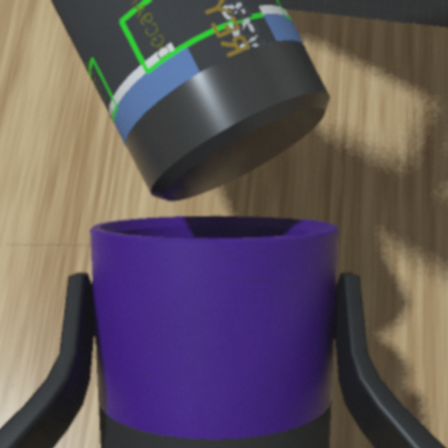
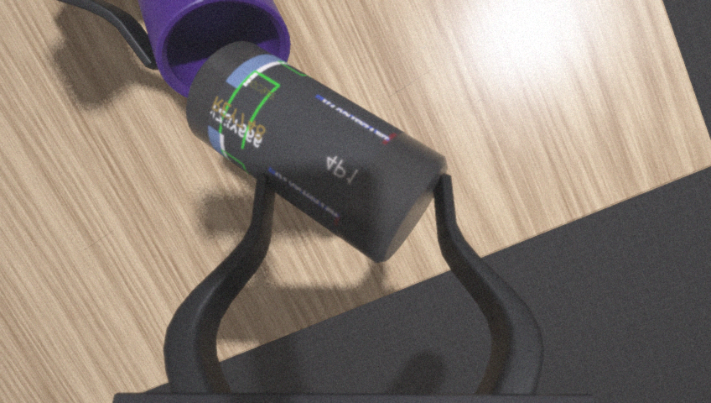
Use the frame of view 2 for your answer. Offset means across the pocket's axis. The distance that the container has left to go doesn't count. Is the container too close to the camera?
No.

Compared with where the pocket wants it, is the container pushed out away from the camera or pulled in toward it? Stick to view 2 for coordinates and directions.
Pushed out

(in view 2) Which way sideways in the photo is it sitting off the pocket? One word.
left

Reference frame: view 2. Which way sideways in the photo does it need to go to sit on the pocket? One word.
right

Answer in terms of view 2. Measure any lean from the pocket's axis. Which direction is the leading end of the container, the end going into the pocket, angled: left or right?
left

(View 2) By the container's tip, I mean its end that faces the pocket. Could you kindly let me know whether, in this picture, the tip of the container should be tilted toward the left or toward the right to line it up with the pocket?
The tip should be tilted toward the right.

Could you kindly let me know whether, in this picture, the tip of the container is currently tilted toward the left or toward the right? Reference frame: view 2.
The tip is tilted toward the left.
